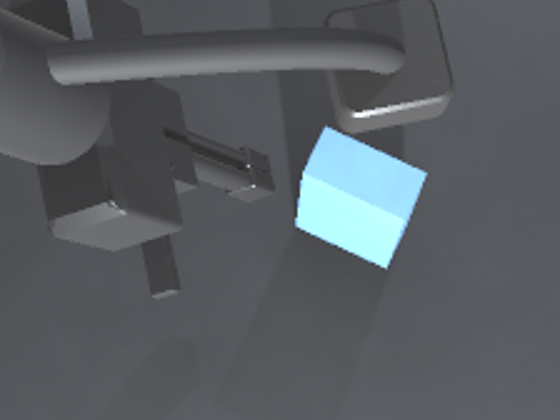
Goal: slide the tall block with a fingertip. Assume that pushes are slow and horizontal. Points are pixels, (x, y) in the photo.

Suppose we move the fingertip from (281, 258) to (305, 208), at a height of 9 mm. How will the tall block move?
It slides, and turns clockwise by about 30° (seen from above).
